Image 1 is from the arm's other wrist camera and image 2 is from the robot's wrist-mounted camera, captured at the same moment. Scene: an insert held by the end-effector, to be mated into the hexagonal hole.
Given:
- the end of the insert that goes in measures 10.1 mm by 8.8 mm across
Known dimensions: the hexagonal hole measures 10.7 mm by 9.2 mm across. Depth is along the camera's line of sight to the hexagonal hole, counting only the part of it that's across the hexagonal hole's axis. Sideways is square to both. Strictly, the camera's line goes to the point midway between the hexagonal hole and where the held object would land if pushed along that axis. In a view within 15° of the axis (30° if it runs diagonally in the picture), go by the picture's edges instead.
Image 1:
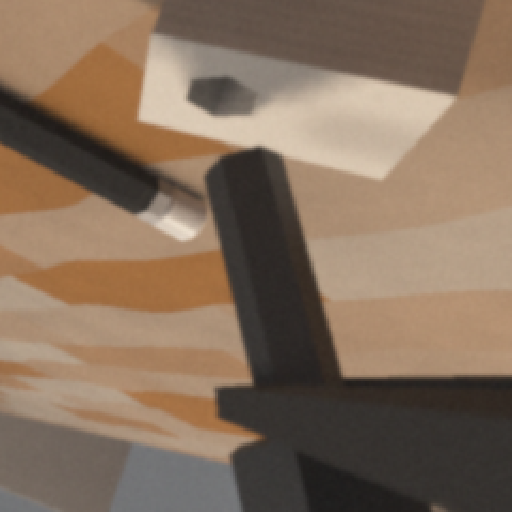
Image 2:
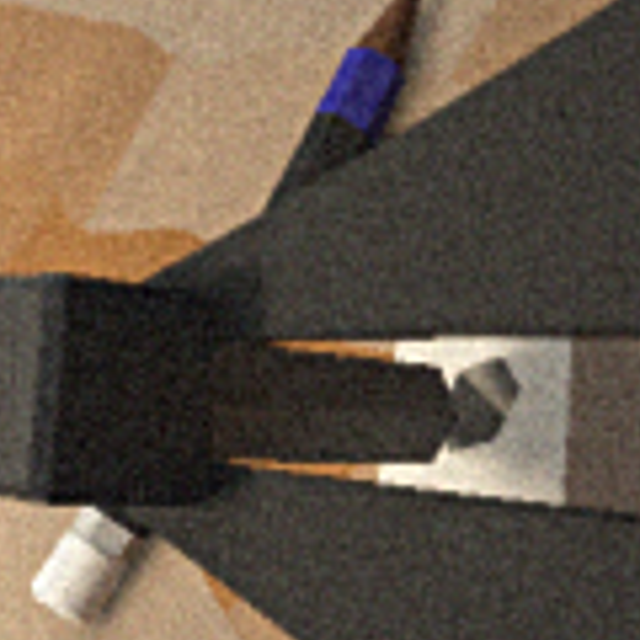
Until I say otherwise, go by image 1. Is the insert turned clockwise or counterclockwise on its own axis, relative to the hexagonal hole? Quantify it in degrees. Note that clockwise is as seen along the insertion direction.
clockwise, 16.3 deg
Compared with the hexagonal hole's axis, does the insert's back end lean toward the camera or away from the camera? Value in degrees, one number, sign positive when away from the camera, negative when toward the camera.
-1.4
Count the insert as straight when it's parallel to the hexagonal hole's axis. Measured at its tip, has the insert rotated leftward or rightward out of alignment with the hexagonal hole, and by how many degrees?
Leftward, 28.2°
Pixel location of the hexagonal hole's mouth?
(221, 97)
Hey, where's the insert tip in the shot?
(241, 163)
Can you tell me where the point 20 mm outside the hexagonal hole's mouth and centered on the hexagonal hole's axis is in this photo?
(175, 225)
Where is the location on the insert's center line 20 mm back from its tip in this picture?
(276, 300)
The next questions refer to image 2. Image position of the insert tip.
(415, 413)
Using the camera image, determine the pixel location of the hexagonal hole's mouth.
(476, 404)
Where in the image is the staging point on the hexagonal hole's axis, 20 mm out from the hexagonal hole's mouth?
(358, 292)
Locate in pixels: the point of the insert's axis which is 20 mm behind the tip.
(289, 405)
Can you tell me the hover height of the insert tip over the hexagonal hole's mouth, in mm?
8 mm
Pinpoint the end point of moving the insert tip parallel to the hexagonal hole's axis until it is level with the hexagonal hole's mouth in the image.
(461, 456)
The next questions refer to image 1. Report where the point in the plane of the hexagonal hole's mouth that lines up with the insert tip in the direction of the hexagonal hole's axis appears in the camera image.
(259, 111)
